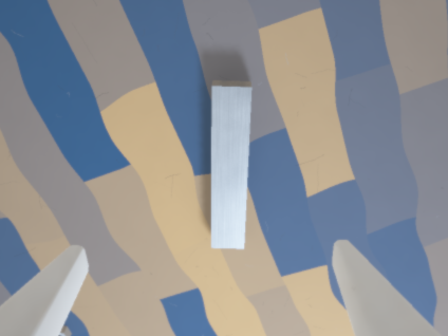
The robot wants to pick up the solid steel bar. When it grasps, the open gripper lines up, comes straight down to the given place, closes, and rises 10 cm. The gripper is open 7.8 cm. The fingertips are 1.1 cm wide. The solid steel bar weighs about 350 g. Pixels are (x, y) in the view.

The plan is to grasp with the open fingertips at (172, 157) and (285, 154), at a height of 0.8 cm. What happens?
It's held firmly, and lifts cleanly.
